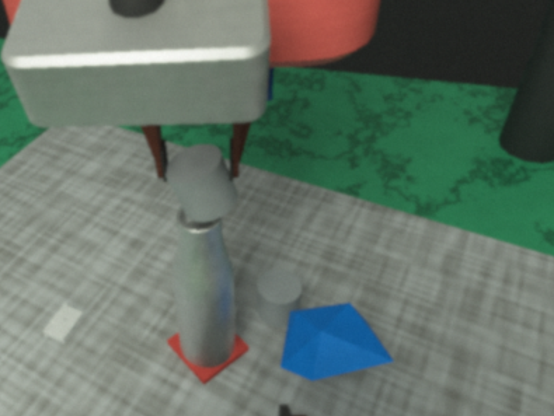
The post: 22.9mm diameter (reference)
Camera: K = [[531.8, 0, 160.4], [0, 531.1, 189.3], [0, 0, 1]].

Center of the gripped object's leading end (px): (210, 201)
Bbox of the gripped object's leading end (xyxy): [184, 182, 238, 222]
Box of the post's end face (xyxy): [176, 199, 220, 230]
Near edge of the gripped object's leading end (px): (211, 221)
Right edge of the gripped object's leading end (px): (238, 193)
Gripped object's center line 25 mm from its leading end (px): (193, 163)
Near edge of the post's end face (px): (199, 230)
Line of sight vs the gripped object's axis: 51.3°
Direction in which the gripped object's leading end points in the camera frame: [0.39, 0.72, 0.58]
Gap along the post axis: 5.4 mm
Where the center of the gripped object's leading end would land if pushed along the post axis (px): (211, 209)
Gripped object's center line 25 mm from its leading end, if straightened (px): (209, 162)

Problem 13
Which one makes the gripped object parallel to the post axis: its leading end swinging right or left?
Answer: Left

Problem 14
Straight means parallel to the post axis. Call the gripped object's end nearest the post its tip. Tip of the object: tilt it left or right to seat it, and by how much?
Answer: Left by 17.2°

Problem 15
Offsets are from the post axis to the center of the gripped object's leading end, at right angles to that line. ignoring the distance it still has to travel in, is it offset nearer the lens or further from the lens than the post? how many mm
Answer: further from the lens, 3.1 mm

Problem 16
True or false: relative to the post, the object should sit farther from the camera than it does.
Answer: False
